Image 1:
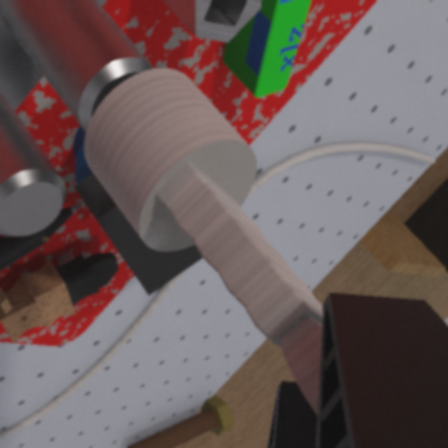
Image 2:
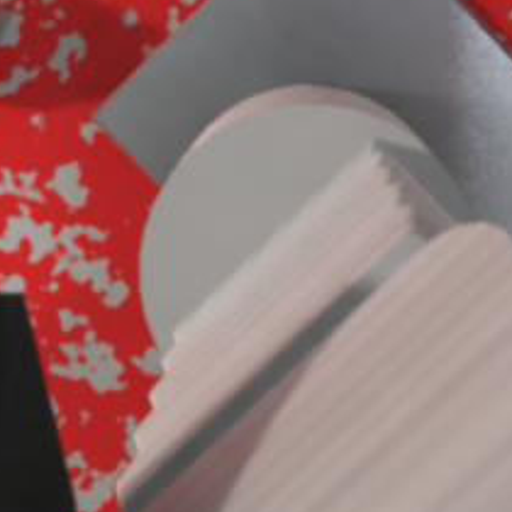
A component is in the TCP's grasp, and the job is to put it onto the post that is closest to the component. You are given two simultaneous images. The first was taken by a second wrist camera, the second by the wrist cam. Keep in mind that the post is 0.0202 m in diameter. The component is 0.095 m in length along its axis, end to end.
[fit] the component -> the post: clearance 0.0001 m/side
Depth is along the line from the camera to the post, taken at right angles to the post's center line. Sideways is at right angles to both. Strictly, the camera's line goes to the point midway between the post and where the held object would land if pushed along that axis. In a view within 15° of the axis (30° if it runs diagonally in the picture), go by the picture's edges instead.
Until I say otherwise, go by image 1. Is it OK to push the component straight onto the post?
Yes. It's lined up and straight, so guide it straight on.
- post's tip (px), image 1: (124, 106)
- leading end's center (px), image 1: (142, 128)
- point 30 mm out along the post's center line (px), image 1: (197, 198)
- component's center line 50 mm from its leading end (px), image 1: (277, 297)
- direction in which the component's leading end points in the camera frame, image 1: [-0.53, -0.76, 0.36]
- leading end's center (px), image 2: (308, 225)
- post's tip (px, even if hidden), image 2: (307, 213)
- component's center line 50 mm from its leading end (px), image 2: (314, 372)
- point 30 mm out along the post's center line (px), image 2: (311, 274)
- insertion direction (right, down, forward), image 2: [0.00, -0.15, 0.99]
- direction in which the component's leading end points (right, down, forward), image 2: [0.00, -0.15, 0.99]
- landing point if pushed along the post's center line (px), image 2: (307, 212)
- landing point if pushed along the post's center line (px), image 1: (124, 106)
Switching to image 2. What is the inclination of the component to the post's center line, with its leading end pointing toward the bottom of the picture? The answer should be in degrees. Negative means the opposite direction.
0
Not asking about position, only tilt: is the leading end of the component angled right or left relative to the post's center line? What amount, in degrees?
0°
